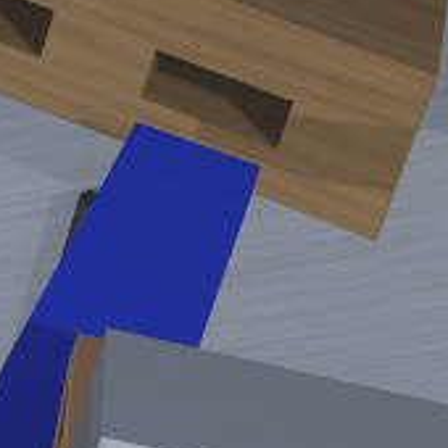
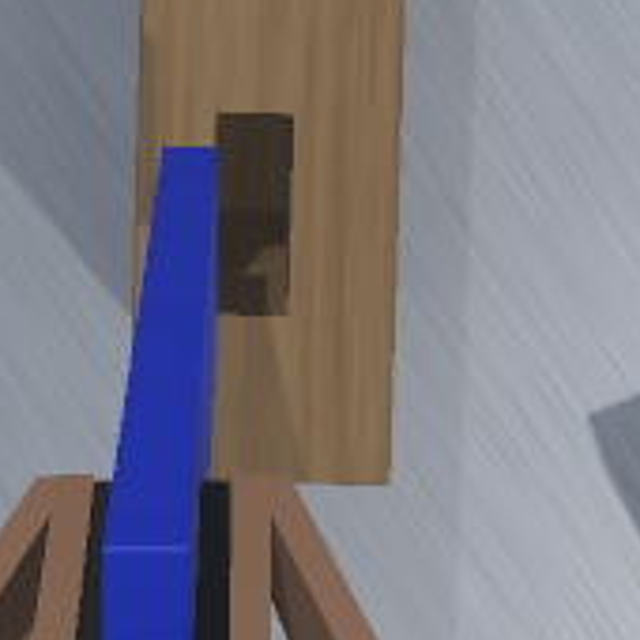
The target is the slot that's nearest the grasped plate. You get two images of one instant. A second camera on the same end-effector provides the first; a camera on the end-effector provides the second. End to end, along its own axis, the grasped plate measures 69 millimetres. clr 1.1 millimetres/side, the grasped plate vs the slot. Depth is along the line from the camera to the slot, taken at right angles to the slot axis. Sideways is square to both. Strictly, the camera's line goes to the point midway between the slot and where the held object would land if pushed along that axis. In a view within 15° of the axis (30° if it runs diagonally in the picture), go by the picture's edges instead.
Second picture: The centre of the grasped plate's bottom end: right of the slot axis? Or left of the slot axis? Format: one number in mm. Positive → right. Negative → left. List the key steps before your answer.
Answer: Tip at [190, 238], slot at [252, 214]
Gap along the axis ≈ 6.3 mm
Pushed straight in, it lands at [192, 212]
Its miss has a component of 59.6 px left
Scale that way ≈ 11.61 px/mm
Offset = 59.6 / 11.61 = 5.1 mm
=> -5.1

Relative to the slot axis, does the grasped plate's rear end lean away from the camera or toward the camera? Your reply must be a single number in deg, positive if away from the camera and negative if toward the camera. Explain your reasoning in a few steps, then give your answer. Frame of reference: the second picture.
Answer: Tip at [190, 238]
50 mm back along its center line: [162, 520]
If it were straight, that would be at [162, 521]
The difference has a component of 0.4 px toward the camera
At about 16.25 px/mm, that's 0.4 / 16.25 = 0.0 mm
Its rear end leans asin(0.0 / 50) = 0° that way
=> 0
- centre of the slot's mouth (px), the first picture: [216, 99]
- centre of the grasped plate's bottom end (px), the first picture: [193, 159]
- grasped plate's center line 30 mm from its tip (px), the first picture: [131, 298]
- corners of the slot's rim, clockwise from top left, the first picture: [155, 48], [293, 101], [276, 149], [140, 97]
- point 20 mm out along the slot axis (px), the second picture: [250, 300]
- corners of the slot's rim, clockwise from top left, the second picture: [215, 111], [294, 114], [288, 316], [210, 314]
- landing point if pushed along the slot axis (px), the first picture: [204, 135]

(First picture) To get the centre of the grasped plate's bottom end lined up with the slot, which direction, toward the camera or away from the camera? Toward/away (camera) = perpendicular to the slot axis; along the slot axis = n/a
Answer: toward

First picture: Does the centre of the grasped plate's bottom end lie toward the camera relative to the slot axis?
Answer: no
